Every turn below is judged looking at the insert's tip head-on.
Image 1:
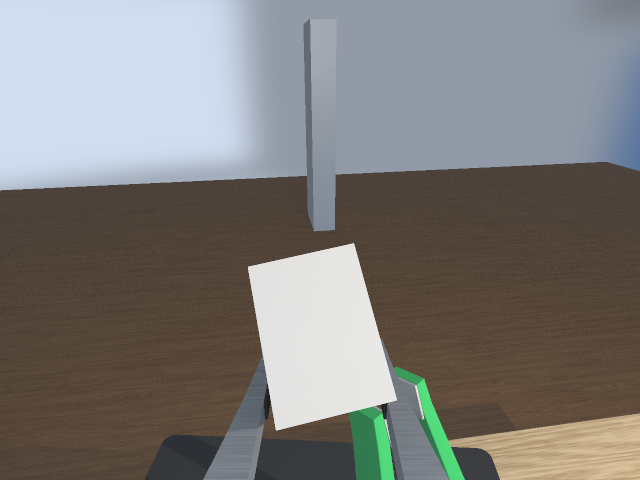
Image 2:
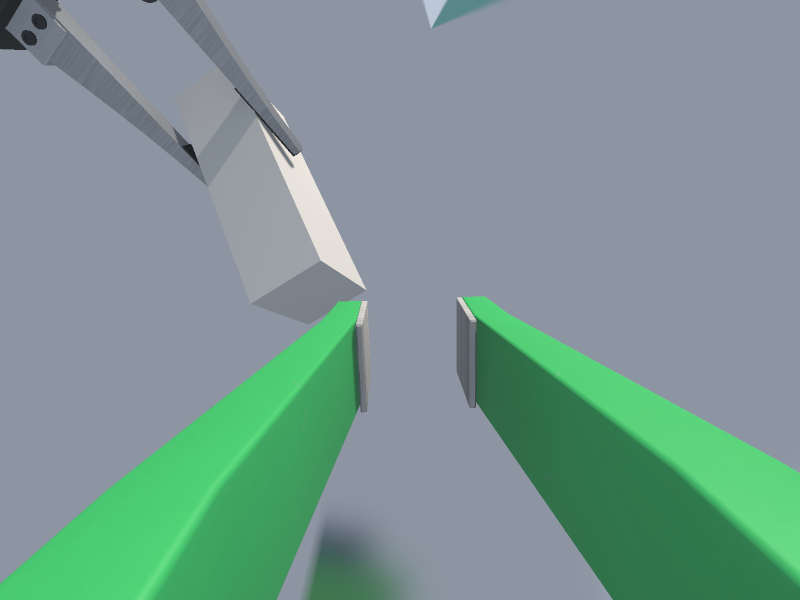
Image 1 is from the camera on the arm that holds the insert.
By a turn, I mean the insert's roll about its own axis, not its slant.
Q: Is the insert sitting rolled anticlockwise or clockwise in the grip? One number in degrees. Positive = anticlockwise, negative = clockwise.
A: -13
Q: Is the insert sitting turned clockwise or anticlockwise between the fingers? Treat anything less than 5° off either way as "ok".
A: Clockwise
